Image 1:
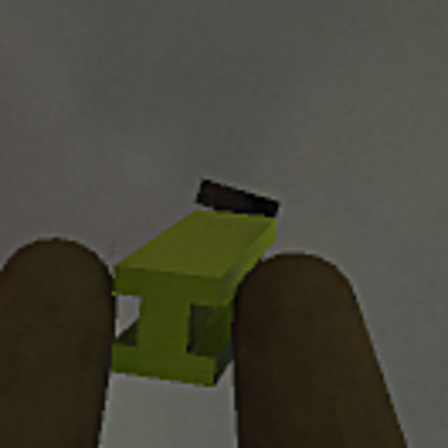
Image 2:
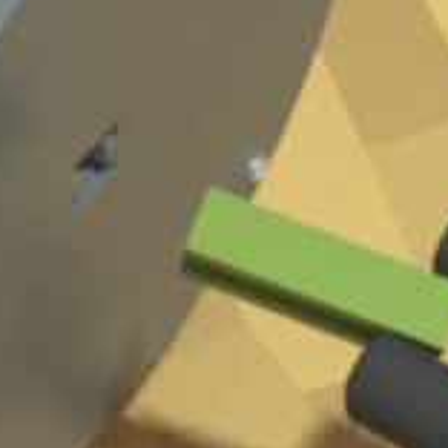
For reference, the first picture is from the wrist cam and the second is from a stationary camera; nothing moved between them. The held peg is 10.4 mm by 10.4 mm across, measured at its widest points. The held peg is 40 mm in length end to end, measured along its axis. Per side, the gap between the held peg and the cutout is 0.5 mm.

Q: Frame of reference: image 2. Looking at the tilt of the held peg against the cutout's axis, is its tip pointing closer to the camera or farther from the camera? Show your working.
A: If it were straight, the held peg would be seen about 73° from end-on
It's seen about 86° from end-on
Its rear end leans 86 - 73 = 13° farther from the camera, so its tip points closer to the camera
Answer: Closer
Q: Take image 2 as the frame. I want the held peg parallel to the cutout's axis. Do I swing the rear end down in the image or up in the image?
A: Down
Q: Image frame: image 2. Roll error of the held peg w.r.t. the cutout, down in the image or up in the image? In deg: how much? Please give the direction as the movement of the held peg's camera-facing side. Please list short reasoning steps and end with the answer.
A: Across its tip, its midline runs from [181, 261] to [207, 200]
Matched to the cutout, that would run from [182, 256] to [205, 205]
So it's rolled about 14° down in the image
Answer: Down, 14°
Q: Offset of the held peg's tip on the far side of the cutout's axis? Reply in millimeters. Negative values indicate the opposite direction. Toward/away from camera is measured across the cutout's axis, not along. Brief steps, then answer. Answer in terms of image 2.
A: Image 2: tip at [194, 230], cutout at [94, 169]
Image 1: tip at [234, 253], cutout at [229, 227]
Let g be the gap along the axis, d the offset away from image 2's camera, and s the offset downward in image 2
s ≈ 0.9 mm
In image 2 it looks 17.1 mm out along the axis: 0.94 g + 0.33 d = 17.1
In image 1 it looks 3.4 mm out along the axis: 0.33 g - 0.91 d - 0.24 s = 3.4
Solving: g = 17.4 mm, d = 2.3 mm
Answer: +2.3
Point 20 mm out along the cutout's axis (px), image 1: [234, 279]
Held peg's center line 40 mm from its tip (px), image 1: [163, 325]
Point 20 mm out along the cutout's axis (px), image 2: [208, 231]
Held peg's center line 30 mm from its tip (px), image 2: [386, 306]
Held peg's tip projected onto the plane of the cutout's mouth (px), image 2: [96, 176]
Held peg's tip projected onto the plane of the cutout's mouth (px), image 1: [230, 211]
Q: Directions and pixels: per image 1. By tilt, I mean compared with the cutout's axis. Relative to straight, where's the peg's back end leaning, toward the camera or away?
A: It's leaning toward the camera.
